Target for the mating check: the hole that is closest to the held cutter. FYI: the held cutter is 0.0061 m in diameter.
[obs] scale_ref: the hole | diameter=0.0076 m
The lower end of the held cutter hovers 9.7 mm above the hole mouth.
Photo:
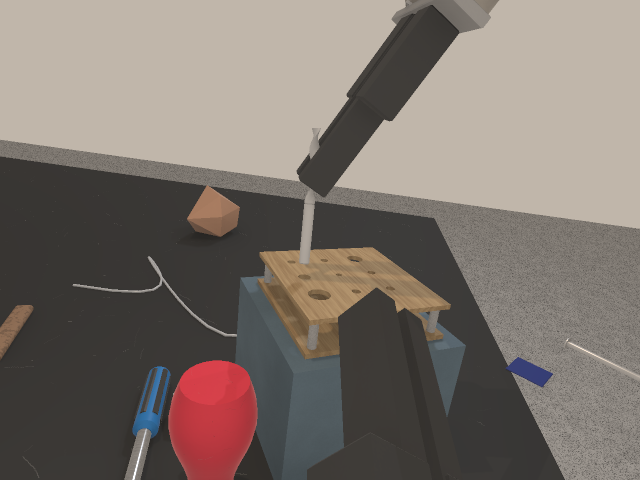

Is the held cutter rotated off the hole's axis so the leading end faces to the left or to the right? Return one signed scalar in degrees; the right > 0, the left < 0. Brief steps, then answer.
Leading end at [303, 263]
50 mm back along its center line: [311, 178]
If it were straight, that would be at [313, 179]
The difference has a component of 1.8 px to the left
At about 1.78 px/mm, that's 1.8 / 1.78 = 1.0 mm
Its tail end leans asin(1.0 / 50) = 1° that way, so its leading end points to the right
Answer: +1
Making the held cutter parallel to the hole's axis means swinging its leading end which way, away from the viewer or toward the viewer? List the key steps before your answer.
If it were straight, the held cutter would be seen about 68° from end-on
It's seen about 83° from end-on
Its tail end leans 83 - 68 = 15° away from the viewer, so its leading end points toward the viewer
Answer: away
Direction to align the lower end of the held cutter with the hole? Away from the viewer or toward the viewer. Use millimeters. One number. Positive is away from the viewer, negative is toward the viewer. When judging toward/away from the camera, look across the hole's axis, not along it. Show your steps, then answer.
Leading end at [303, 263], hole at [304, 277]
Gap along the axis ≈ 9.7 mm
Pushed straight in, it lands at [302, 278]
Its miss has a component of 2.0 px toward the viewer
Scale that way ≈ 0.69 px/mm
Offset = 2.0 / 0.69 = 2.9 mm
Answer: +2.9
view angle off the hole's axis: 66°
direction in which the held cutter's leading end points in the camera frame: [-0.09, 0.99, 0.07]
